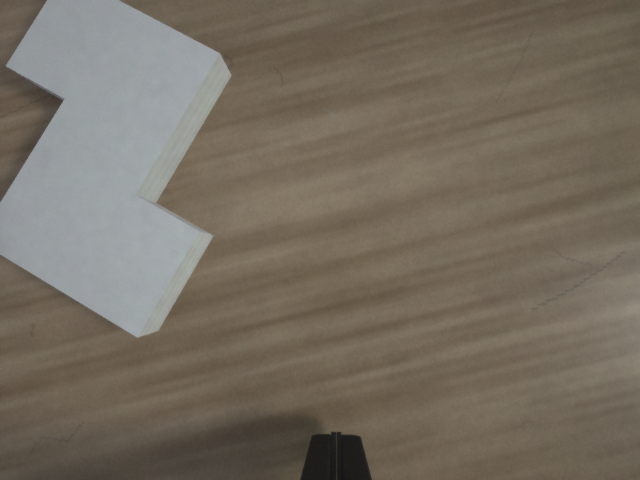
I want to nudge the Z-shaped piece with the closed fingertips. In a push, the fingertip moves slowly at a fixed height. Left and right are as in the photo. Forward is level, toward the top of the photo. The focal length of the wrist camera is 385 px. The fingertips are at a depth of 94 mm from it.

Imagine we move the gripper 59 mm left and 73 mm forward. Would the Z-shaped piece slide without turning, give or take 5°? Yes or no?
Yes

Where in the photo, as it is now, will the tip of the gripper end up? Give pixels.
(115, 157)

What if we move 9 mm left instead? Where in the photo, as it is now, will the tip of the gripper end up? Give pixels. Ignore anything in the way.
(299, 446)

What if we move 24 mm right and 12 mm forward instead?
(434, 399)

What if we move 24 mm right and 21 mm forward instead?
(432, 358)
